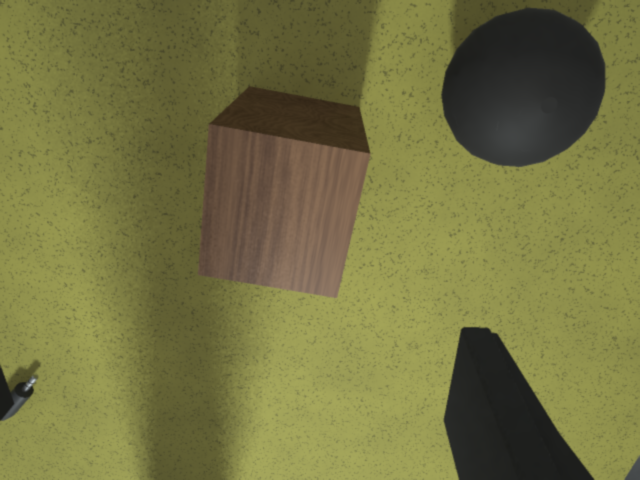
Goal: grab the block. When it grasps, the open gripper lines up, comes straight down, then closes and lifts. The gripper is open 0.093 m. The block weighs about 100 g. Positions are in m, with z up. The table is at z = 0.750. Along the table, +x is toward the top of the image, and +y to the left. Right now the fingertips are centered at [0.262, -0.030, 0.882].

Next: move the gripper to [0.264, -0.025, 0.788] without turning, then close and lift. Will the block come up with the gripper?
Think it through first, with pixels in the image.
Open fingertips: [141, 190] and [384, 198]
Their height above the table: 0.038 m
Way in: clear.
The fingers overlap it by 0.033 m from their tips.
Width at the pads: 0.049 m
Once gripped, the pads press on it head-on.
Weight: about 100 g
Center of mass: [288, 180], 0.005 m horizontally from the middle of where it's gripped
The pads can hold that.
Answer: Yes.
